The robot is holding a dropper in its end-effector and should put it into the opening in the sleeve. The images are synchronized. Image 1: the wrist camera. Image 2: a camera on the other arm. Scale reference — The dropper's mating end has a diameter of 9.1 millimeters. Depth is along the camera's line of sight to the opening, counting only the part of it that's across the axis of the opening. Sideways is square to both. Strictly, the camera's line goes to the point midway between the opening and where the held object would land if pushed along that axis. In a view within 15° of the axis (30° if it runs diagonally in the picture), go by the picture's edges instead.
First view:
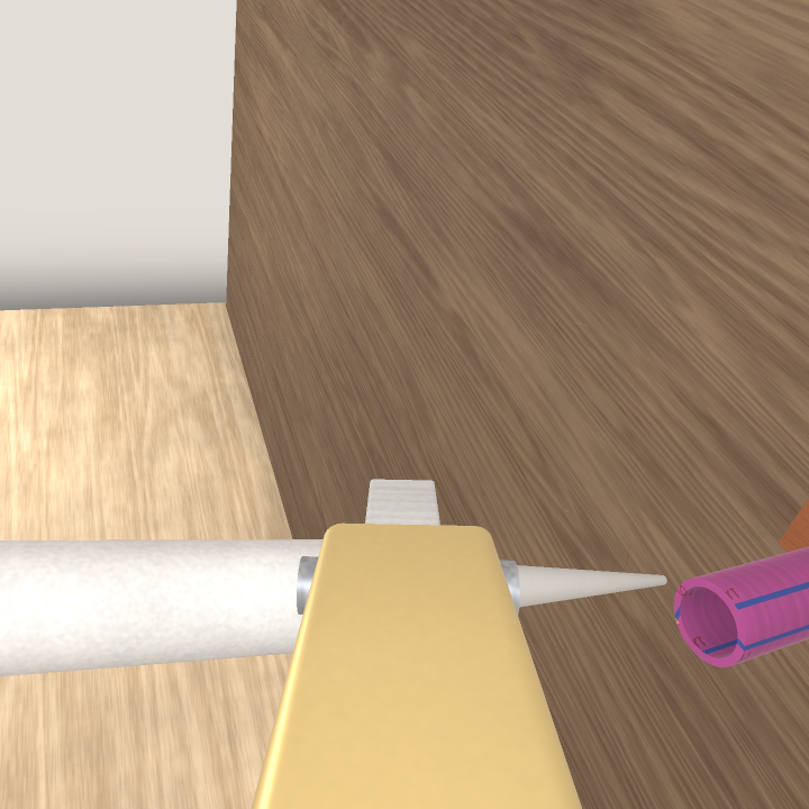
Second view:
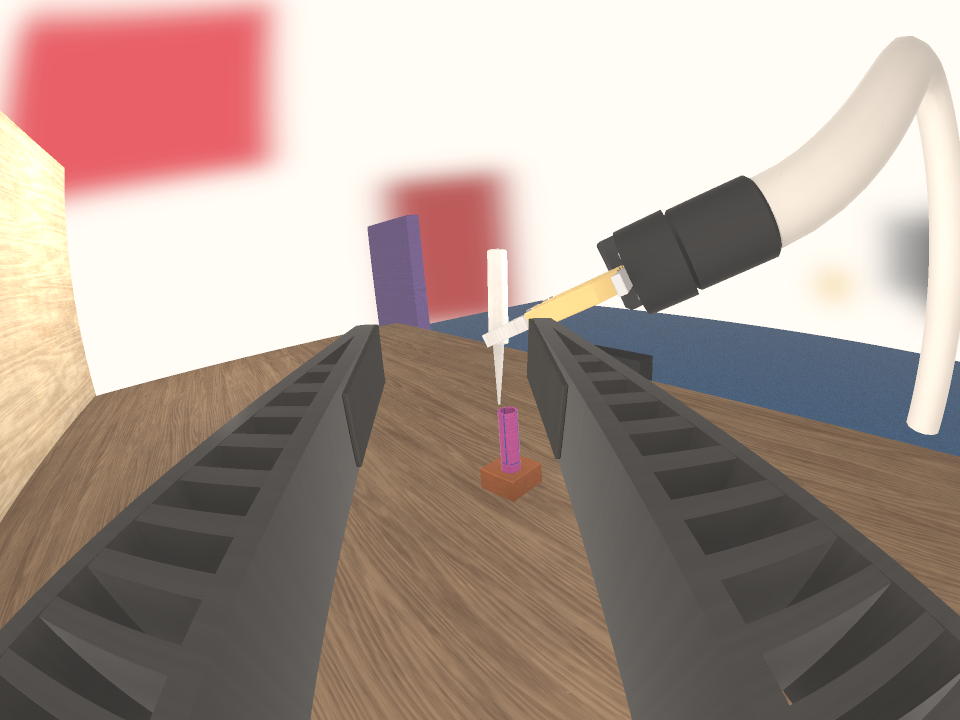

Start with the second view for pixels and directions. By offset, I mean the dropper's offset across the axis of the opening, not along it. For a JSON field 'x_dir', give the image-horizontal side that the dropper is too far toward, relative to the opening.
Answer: left
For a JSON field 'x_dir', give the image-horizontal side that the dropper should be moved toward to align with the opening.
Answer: right
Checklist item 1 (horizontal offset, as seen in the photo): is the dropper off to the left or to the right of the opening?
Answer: Left
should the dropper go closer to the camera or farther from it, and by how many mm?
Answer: closer to the camera, 7.5 mm
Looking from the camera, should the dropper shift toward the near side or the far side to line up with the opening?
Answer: Near side
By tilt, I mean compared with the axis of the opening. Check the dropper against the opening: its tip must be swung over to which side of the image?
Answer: Right
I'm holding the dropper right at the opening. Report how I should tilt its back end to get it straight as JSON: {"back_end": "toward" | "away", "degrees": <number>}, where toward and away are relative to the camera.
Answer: {"back_end": "toward", "degrees": 10.0}
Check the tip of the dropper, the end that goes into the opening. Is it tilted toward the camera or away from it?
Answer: Toward the camera
